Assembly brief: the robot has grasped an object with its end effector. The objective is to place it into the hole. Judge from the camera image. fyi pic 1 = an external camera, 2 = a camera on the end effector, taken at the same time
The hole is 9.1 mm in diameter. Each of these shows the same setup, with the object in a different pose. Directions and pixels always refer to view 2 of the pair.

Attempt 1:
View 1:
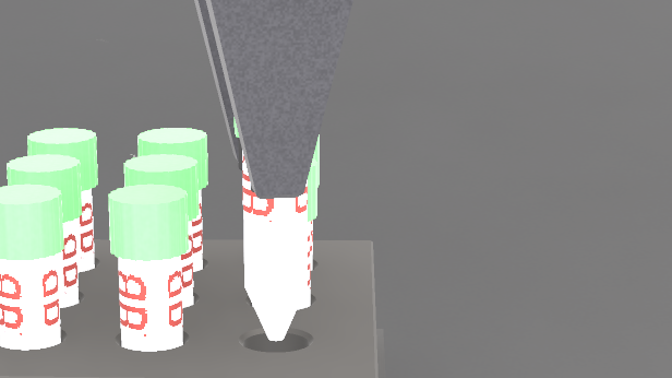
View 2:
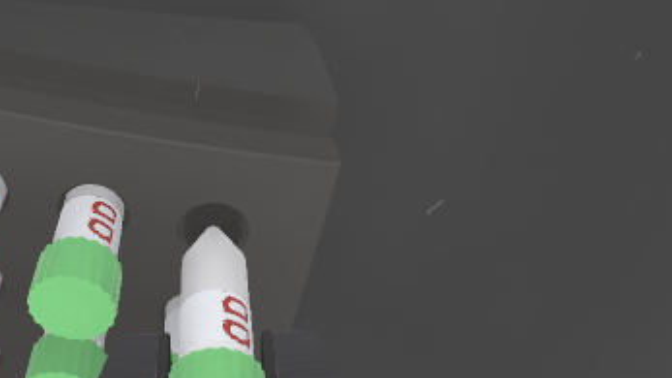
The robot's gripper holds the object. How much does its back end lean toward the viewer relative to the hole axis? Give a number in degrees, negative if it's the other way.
0

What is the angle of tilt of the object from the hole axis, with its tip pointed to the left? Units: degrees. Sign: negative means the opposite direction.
0

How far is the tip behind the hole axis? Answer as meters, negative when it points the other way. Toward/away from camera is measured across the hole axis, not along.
0.000

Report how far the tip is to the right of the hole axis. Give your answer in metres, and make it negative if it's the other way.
0.000

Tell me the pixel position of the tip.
(213, 232)

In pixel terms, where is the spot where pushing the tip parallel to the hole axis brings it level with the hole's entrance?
(213, 231)

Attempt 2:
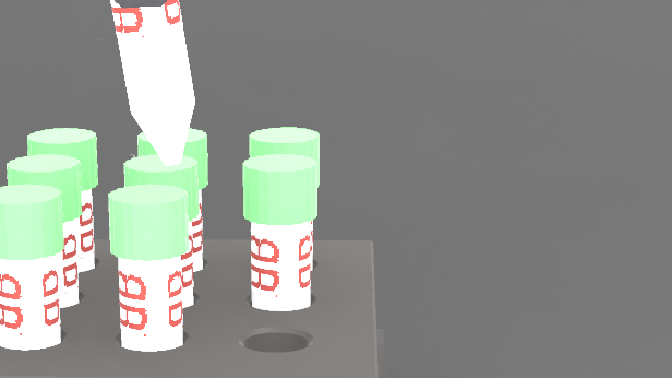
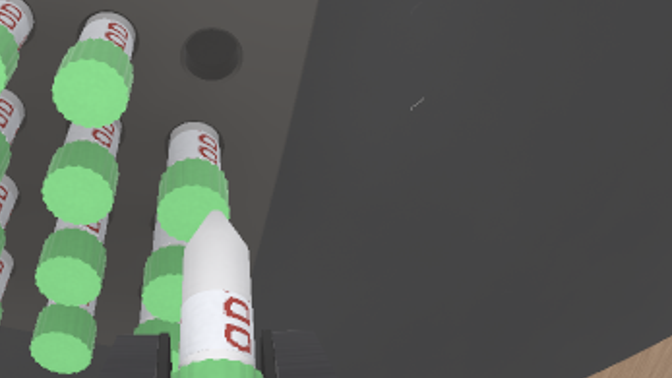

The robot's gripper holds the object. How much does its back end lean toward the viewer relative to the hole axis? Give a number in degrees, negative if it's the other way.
-8

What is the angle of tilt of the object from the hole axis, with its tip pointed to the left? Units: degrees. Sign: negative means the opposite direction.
-1

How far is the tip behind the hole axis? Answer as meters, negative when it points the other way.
0.014

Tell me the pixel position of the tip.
(215, 215)

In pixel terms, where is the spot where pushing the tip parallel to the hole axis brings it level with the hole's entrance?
(213, 130)

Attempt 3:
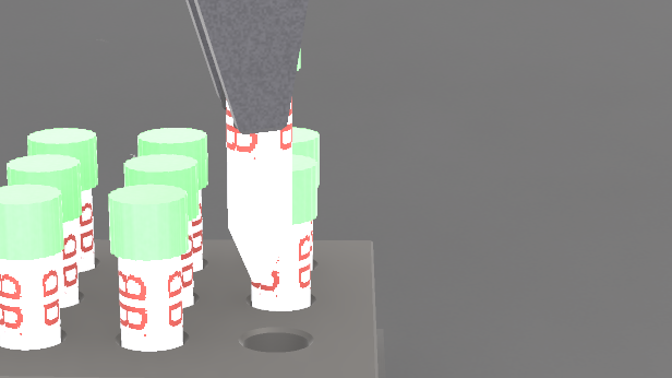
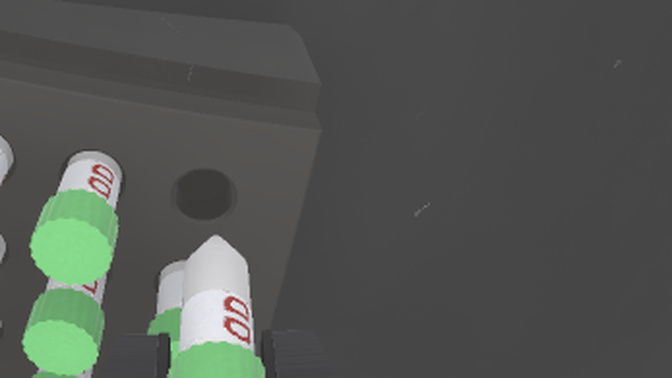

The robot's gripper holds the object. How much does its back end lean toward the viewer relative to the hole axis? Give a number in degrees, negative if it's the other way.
0

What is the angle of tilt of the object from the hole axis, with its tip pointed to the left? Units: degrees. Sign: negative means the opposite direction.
-1

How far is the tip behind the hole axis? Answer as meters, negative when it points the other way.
0.002

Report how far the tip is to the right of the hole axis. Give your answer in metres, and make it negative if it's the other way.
0.002

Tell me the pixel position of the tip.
(215, 241)

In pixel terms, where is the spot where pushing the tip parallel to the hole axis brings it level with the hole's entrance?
(214, 210)

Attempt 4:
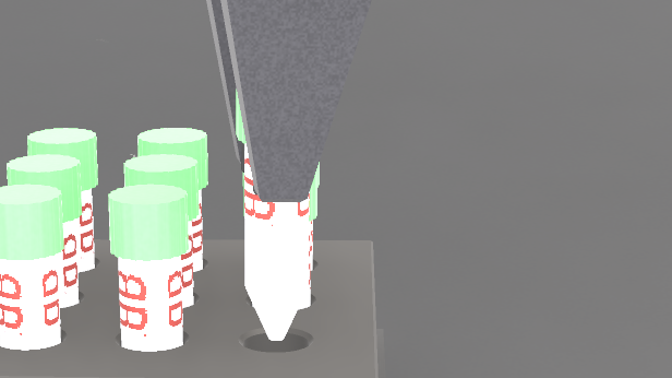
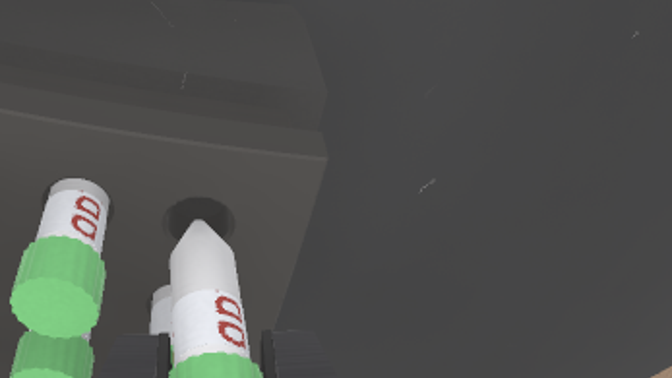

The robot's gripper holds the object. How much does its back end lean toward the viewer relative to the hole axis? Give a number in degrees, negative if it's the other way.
0

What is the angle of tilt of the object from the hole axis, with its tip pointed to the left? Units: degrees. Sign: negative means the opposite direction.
3

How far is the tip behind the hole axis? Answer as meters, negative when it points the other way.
0.000

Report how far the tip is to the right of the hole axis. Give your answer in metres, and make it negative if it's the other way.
0.000

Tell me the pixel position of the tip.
(198, 225)

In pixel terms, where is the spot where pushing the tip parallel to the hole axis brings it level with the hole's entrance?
(198, 224)
